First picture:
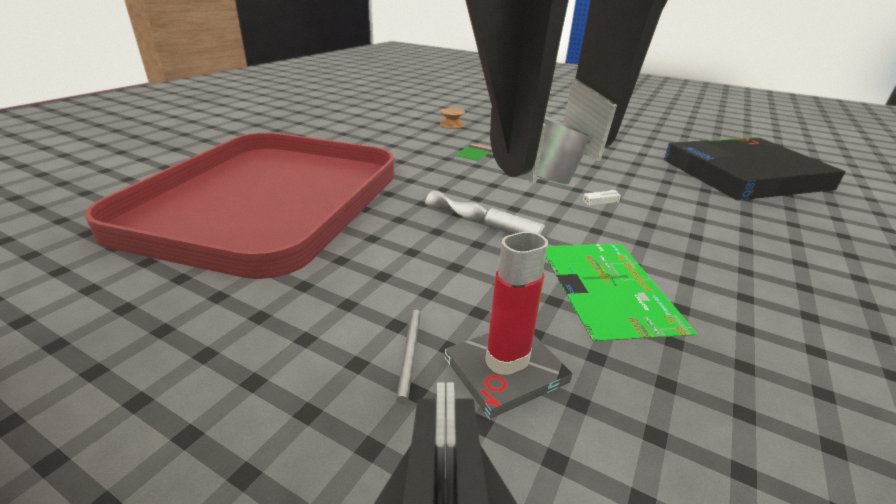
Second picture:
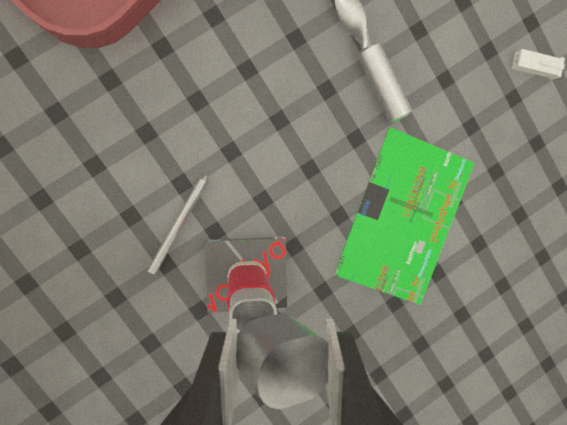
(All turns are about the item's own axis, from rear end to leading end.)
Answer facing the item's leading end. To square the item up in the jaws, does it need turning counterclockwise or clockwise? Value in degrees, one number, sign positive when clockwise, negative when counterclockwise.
0
